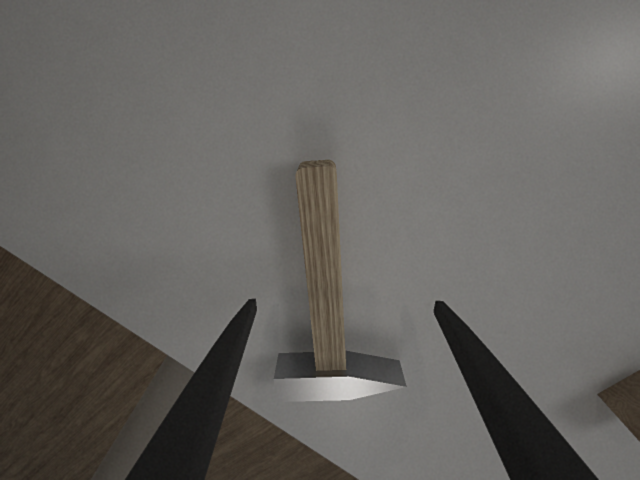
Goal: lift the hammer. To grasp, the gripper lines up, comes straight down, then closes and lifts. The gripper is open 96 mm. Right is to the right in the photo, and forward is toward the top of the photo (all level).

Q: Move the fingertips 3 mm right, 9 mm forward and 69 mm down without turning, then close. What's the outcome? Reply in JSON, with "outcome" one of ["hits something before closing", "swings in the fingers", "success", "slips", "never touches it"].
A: {"outcome": "swings in the fingers"}

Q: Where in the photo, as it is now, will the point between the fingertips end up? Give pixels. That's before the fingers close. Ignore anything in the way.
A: (344, 236)
